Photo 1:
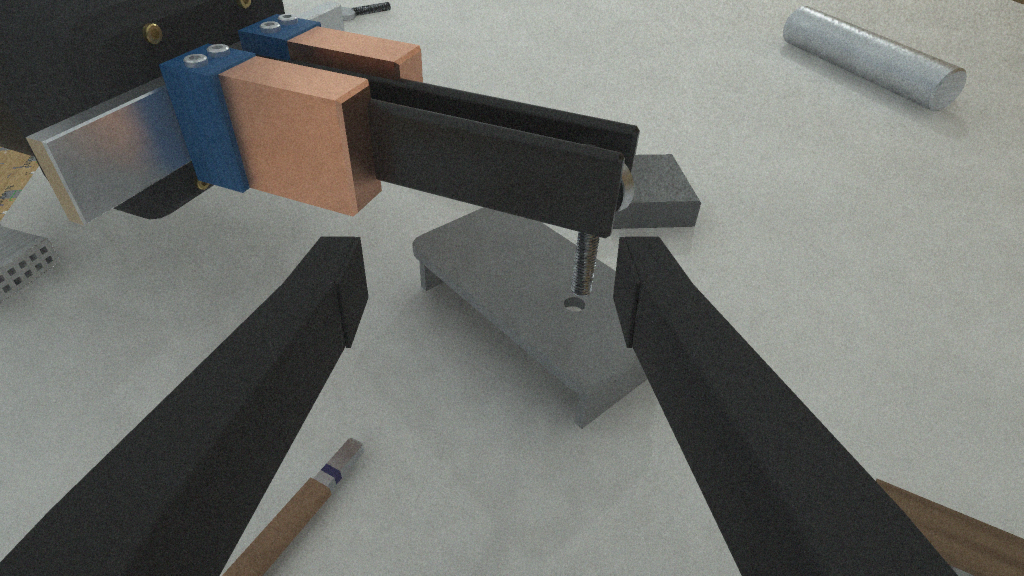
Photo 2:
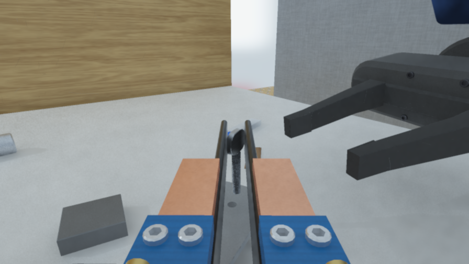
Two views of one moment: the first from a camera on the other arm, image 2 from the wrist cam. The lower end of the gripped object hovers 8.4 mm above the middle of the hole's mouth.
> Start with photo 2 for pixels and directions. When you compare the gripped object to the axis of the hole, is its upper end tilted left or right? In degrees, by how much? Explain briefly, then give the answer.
Tip at (236, 192)
30 mm back along its center line: (236, 151)
If it were straight, that would be at (236, 151)
The difference has a component of 0.0 px left
At about 1.58 px/mm, that's 0.0 / 1.58 = 0.0 mm
Its upper end leans asin(0.0 / 30) = 0° that way
Final answer: 0°
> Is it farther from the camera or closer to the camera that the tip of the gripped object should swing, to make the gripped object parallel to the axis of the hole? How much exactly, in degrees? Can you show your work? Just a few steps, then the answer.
Tip at (236, 192)
30 mm back along its center line: (236, 151)
If it were straight, that would be at (236, 151)
The difference has a component of 0.0 px farther from the camera
At about 0.64 px/mm, that's 0.0 / 0.64 = 0.0 mm
Its upper end leans asin(0.0 / 30) = 0° that way
Final answer: 0°
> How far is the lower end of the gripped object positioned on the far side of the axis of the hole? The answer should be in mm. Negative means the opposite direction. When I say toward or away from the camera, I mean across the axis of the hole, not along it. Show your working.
Photo 2: tip at (236, 192), hole at (232, 204)
Photo 1: tip at (580, 290), hole at (574, 304)
Let g be the gap along the axis, d the offset away from photo 2's camera, and s the offset to the right in photo 2
s ≈ 2.9 mm
In photo 2 it looks 7.9 mm out along the axis: 0.82 g + 0.58 d - 0.01 s = 7.9
In photo 1 it looks 1.3 mm across the axis (right is positive): 0.98 d - 0.21 s = 1.3
Solving: g = 8.3 mm, d = 1.9 mm
Final answer: 1.9
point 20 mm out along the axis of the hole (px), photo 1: (581, 251)
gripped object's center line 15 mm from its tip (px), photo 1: (586, 249)
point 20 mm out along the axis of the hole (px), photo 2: (231, 178)
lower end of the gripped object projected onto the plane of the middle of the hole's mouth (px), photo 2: (236, 202)
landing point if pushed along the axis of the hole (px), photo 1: (577, 311)
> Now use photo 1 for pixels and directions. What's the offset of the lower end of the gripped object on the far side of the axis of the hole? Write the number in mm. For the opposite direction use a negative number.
-3.2
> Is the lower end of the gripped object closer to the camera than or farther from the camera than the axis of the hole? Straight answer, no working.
closer
